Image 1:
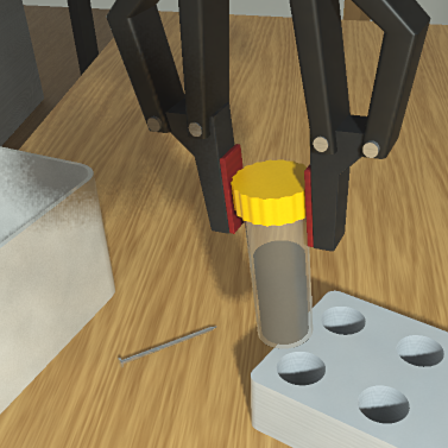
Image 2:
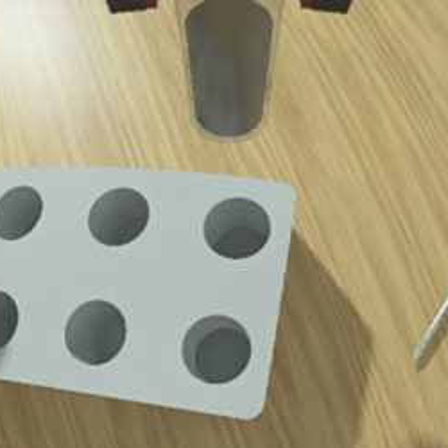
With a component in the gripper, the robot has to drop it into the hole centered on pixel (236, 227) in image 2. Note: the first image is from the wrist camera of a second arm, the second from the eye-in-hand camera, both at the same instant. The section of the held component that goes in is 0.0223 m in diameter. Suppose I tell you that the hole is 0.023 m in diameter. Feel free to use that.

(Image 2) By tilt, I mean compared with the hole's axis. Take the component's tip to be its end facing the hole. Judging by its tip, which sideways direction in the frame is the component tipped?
Left
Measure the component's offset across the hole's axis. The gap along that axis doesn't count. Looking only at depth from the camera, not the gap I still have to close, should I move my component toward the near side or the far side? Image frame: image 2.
Toward the near side.
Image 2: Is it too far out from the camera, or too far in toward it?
Too far out from the camera, 21 mm.
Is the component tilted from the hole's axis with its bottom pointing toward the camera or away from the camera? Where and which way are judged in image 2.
Toward
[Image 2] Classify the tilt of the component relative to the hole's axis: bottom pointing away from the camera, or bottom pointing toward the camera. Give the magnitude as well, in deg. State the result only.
Toward, 2°
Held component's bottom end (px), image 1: (285, 332)
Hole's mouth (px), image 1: (301, 368)
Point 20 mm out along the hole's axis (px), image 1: (303, 335)
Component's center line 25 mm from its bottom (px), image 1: (281, 281)
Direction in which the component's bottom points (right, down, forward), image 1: [0.05, 0.74, 0.67]
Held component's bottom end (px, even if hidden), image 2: (229, 113)
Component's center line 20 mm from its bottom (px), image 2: (229, 69)
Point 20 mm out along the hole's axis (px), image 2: (232, 204)
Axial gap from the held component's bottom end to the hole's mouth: 3.8 cm
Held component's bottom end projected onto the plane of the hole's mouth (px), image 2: (237, 172)
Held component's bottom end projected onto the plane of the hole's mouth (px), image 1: (283, 397)
